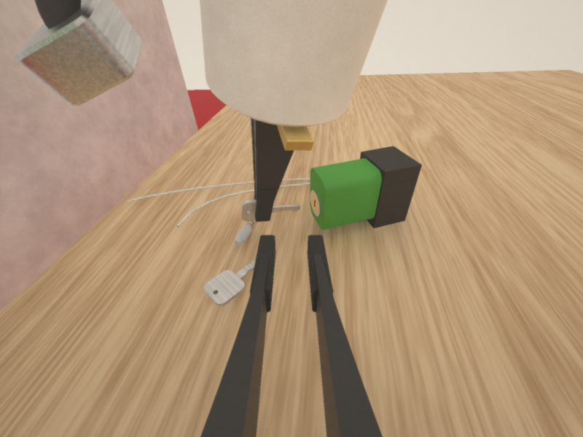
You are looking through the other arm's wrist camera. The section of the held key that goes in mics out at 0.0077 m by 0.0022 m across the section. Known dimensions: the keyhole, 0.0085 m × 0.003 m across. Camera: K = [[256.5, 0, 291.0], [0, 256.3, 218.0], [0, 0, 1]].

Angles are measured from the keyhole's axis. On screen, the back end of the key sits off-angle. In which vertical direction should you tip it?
Down
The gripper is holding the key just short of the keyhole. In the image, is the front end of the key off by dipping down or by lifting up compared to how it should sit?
down
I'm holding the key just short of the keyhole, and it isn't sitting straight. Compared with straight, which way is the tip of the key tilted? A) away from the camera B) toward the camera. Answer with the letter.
A
